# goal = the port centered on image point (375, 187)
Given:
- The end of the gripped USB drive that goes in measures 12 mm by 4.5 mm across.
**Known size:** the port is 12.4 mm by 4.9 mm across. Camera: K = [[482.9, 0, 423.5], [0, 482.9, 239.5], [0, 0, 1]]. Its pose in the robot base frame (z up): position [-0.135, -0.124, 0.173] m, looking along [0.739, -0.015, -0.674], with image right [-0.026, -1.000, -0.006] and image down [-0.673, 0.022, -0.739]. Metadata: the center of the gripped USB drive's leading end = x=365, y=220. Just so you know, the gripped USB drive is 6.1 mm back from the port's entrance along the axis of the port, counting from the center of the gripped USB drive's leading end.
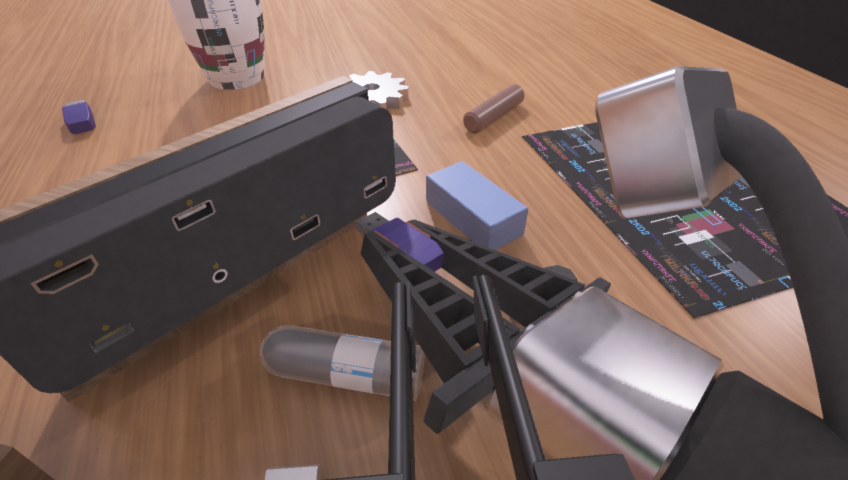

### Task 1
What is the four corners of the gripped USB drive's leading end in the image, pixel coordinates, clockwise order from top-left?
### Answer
x=354, y=220, x=375, y=211, x=375, y=219, x=354, y=229

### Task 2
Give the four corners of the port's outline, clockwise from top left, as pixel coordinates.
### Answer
x=364, y=188, x=385, y=177, x=386, y=185, x=365, y=197

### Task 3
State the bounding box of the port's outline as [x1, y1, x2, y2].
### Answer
[364, 177, 386, 197]

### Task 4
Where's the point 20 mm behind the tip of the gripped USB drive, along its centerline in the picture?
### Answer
x=396, y=241

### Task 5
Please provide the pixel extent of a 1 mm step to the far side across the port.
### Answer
1.4

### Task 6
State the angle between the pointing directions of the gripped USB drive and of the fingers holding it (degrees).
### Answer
0

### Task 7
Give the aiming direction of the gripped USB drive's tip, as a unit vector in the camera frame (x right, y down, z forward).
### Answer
[-0.72, -0.47, 0.52]

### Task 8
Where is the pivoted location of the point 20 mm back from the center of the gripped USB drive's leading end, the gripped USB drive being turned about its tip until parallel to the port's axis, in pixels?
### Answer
x=396, y=241

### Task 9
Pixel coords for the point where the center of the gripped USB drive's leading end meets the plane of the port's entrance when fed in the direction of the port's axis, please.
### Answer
x=356, y=214

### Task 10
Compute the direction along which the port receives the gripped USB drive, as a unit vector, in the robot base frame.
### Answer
[0.72, 0.70, 0.00]

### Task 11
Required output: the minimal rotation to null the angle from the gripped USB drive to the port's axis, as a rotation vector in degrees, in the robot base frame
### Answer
[0, 0, 0]

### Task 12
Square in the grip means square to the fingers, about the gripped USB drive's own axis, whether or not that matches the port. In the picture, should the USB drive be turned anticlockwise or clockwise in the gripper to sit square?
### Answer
clockwise

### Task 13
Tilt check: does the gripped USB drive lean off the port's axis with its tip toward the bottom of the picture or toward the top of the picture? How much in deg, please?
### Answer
0°

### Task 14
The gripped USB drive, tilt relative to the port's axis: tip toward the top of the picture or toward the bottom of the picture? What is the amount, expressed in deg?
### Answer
0°

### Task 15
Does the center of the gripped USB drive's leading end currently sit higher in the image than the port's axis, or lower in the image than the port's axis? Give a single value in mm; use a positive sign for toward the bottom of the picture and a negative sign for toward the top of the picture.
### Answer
15.0

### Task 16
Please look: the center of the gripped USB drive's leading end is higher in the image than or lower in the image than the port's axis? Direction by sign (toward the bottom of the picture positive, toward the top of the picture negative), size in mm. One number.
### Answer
15.0

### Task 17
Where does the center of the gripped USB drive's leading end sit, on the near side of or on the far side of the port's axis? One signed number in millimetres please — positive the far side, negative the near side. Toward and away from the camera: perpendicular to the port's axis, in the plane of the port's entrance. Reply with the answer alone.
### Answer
-1.0

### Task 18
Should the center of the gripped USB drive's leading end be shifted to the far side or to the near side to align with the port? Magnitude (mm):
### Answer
1.0 mm to the far side

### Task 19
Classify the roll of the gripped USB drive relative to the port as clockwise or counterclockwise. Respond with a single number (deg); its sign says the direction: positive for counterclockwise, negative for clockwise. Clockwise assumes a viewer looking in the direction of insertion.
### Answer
-7

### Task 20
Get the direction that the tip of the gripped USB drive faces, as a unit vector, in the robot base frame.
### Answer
[0.72, 0.70, 0.00]
